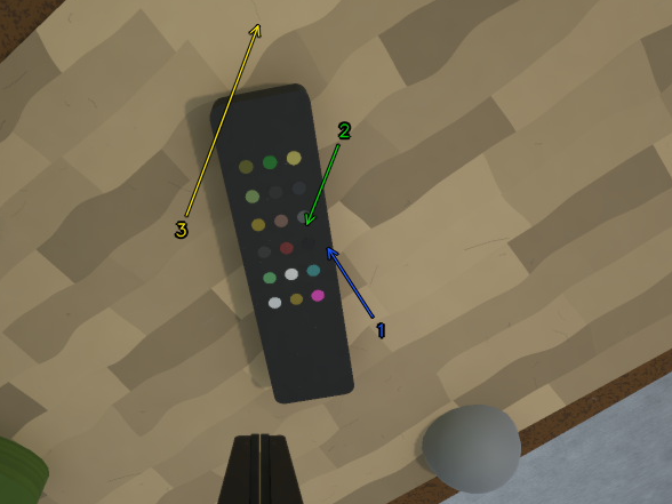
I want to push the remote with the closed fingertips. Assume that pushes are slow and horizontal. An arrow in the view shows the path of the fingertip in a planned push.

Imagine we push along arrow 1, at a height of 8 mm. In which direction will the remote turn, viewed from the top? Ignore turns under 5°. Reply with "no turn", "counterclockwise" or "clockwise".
no turn
